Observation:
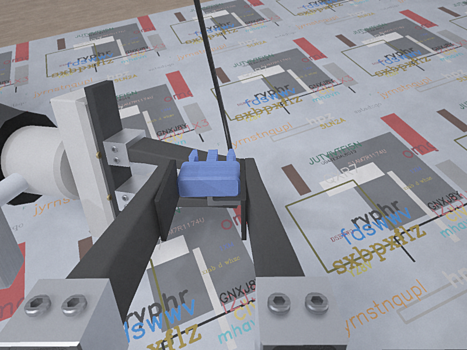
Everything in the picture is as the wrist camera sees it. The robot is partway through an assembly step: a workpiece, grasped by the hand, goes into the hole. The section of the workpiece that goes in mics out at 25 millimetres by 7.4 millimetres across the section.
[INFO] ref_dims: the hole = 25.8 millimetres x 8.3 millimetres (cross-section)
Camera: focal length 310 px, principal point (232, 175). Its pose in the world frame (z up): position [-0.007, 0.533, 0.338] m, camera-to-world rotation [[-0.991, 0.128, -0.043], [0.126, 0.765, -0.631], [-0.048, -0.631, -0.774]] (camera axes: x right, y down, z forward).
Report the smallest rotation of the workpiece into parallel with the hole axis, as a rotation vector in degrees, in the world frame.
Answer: [0, 0, 0]

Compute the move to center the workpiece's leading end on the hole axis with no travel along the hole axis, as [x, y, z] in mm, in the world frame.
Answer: [-7.8, 13.1, -29.2]

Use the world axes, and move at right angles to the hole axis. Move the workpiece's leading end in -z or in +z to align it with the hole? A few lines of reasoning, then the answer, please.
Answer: Move right ≈ 13.2 mm, along [-0.98, 0.16, -0.12]
Move away from the camera ≈ 30.1 mm, along [0.17, 0.36, -0.92]
z: 13.2 × -0.12 + 30.1 × -0.92 = -29.3 mm
Answer: -z

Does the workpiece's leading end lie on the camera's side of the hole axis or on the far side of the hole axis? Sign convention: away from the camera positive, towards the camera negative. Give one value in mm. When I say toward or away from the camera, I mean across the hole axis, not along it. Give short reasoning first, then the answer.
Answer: Leading end at (213, 155), hole at (233, 195)
Gap along the axis ≈ 8.1 mm
Pushed straight in, it lands at (214, 149)
Its miss has a component of 44.3 px towards the camera
Scale that way ≈ 1.47 px/mm
Offset = 44.3 / 1.47 = 30.1 mm
Answer: -30.1

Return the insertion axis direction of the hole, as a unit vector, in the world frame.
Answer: [-0.11, -0.92, -0.38]

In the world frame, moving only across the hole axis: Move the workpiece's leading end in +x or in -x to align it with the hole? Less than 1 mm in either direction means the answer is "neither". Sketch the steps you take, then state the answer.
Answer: Move right ≈ 13.2 mm, along [-0.98, 0.16, -0.12]
Move away from the camera ≈ 30.1 mm, along [0.17, 0.36, -0.92]
x: 13.2 × -0.98 + 30.1 × 0.17 = -7.8 mm
Answer: -x

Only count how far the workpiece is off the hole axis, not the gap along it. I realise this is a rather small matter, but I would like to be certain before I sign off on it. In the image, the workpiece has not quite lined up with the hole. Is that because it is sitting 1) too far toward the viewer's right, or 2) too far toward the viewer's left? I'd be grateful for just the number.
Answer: 2

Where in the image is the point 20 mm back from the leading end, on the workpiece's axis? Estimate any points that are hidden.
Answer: (210, 172)

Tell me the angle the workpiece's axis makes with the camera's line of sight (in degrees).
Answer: 25

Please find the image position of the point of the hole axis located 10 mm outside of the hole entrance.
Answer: (232, 204)

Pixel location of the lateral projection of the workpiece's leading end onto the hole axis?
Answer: (232, 202)
